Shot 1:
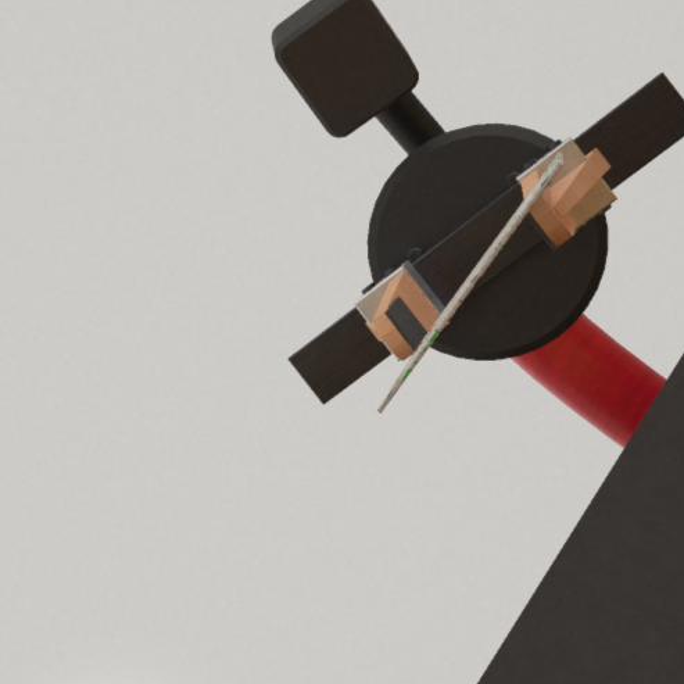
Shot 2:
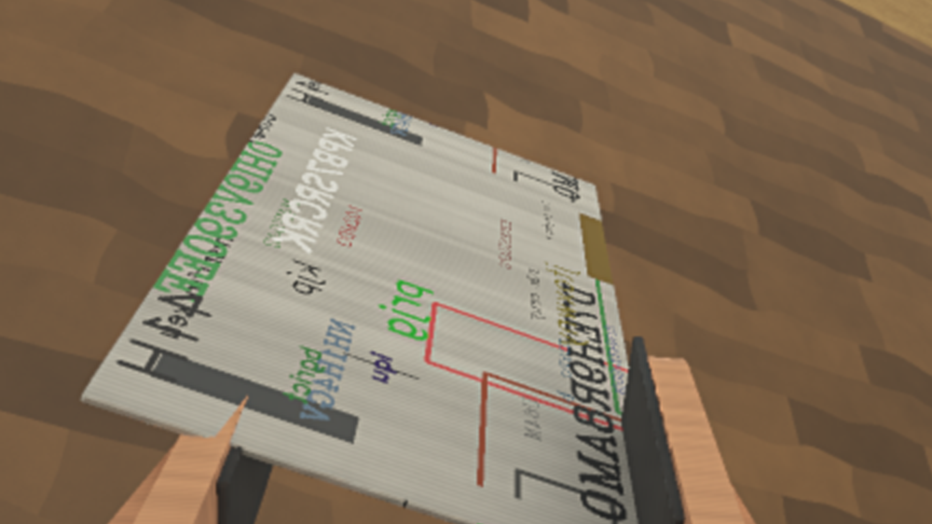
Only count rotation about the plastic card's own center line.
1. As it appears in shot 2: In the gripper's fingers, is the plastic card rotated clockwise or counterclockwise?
clockwise
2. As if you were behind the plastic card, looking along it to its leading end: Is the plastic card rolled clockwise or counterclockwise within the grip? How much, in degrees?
clockwise, 17 degrees
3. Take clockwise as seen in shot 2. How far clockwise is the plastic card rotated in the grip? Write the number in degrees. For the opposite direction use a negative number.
17
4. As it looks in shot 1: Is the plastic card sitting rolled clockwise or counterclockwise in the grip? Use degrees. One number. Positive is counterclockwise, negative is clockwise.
17
